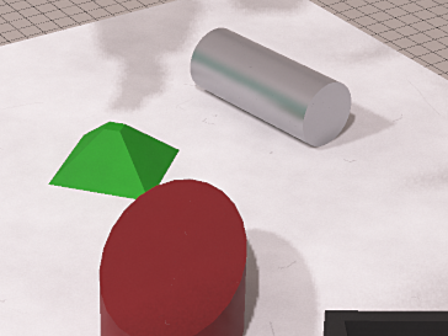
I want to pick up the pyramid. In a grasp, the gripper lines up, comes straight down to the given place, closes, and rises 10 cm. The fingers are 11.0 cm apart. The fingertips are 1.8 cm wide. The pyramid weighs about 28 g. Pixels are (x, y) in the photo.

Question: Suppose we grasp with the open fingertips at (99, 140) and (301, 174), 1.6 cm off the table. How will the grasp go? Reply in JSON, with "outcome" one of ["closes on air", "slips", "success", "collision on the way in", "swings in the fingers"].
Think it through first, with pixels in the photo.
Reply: Way in: a finger hits the pyramid at (103, 126).
Answer: {"outcome": "collision on the way in"}
